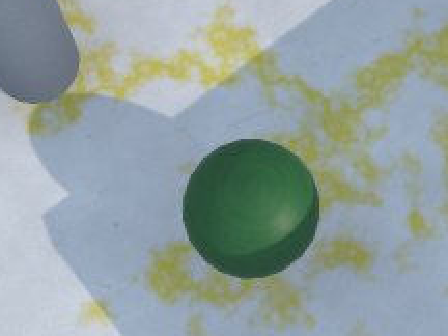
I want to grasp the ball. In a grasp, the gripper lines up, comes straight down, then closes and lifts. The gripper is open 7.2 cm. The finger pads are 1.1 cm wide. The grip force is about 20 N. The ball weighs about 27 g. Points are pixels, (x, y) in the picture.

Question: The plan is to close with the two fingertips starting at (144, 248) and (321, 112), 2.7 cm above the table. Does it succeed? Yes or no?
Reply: Yes
